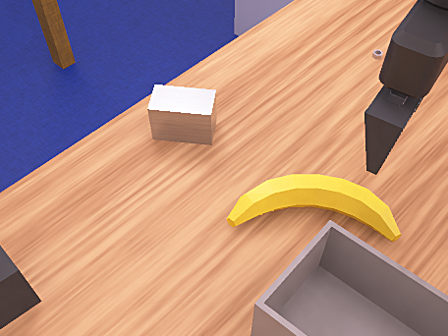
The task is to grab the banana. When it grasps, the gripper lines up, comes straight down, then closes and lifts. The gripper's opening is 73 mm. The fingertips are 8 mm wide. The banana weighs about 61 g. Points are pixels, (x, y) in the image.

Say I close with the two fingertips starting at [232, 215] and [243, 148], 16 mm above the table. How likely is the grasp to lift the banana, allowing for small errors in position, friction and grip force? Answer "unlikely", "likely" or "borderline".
unlikely
